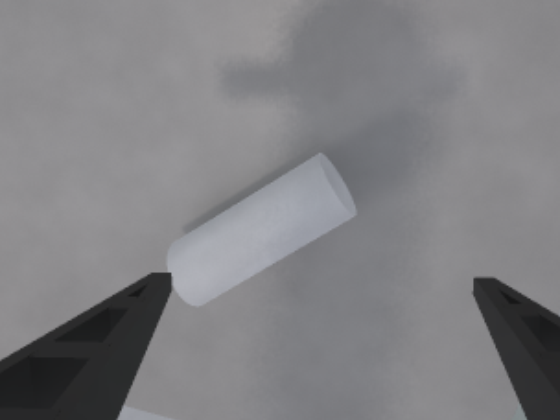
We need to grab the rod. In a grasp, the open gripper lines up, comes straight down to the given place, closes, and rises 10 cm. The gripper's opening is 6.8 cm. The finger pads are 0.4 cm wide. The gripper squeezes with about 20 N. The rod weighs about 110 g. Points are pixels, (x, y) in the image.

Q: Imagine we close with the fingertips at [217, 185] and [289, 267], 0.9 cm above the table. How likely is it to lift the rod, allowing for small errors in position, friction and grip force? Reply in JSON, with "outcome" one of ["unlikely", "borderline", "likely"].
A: {"outcome": "likely"}
